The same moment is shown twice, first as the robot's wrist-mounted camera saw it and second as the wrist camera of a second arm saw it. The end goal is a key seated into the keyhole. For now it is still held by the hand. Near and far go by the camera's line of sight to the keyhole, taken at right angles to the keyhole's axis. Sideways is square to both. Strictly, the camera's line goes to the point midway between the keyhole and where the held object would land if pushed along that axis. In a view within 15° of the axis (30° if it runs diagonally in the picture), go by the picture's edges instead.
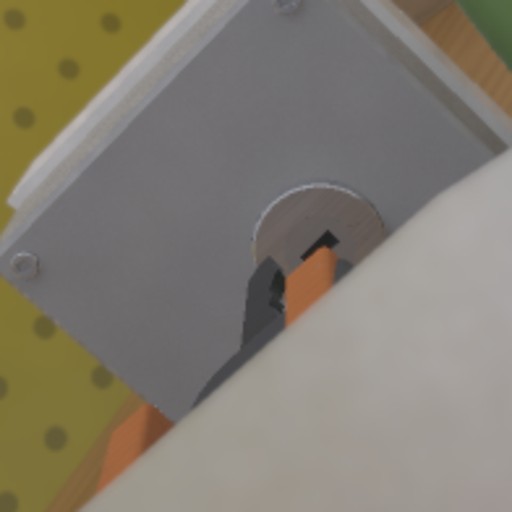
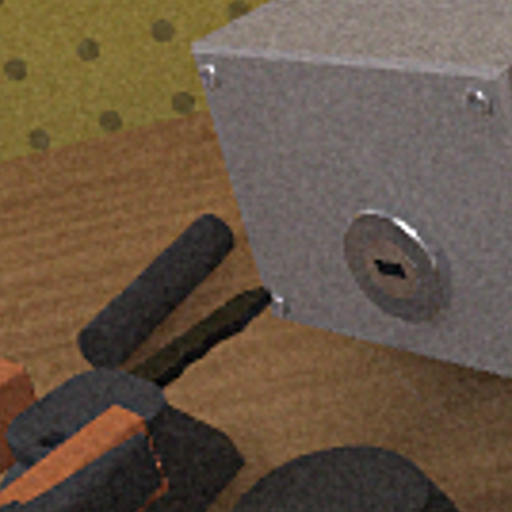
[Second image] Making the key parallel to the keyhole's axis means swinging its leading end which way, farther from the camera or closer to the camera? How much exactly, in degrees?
0°
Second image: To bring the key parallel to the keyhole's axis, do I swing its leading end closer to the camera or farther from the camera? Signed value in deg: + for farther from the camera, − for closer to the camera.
0
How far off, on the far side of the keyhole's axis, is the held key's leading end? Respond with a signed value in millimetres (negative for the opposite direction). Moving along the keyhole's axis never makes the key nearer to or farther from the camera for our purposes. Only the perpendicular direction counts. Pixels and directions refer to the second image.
-6.1
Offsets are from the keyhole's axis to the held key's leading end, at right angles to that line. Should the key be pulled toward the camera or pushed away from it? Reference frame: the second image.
pushed
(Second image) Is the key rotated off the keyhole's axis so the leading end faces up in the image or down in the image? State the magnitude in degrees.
down, 1°
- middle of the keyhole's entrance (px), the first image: x=319, y=249
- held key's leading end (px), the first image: x=270, y=265
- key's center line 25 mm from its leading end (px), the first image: x=265, y=333
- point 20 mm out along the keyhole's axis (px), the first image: x=322, y=293
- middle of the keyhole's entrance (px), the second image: x=390, y=268
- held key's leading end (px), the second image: x=267, y=294
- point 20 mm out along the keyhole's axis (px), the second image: x=316, y=326
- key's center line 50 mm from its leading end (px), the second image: x=35, y=463
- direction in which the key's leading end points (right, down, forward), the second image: [0.54, -0.48, 0.69]
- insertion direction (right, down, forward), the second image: [0.54, -0.49, 0.69]
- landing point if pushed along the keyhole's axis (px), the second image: x=376, y=214
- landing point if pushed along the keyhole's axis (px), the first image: x=272, y=206
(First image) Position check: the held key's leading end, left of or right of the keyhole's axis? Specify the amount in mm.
left, 7.9 mm
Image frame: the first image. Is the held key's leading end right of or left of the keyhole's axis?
left
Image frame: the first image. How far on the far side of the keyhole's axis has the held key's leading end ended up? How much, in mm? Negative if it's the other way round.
-7.8
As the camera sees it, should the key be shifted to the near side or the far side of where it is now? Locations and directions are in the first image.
the far side
